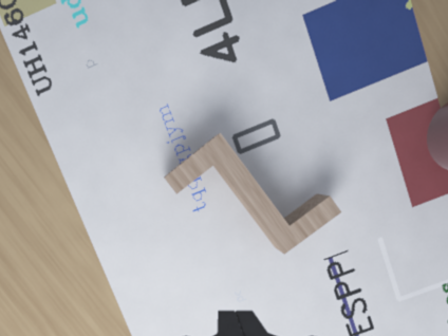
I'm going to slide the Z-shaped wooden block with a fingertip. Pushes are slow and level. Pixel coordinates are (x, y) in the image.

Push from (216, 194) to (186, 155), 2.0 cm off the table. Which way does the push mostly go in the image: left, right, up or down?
up

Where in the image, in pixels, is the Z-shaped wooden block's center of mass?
(249, 193)

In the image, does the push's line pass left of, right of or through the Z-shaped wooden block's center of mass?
Left of it

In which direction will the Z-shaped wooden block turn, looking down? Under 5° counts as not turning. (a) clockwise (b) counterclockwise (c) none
a
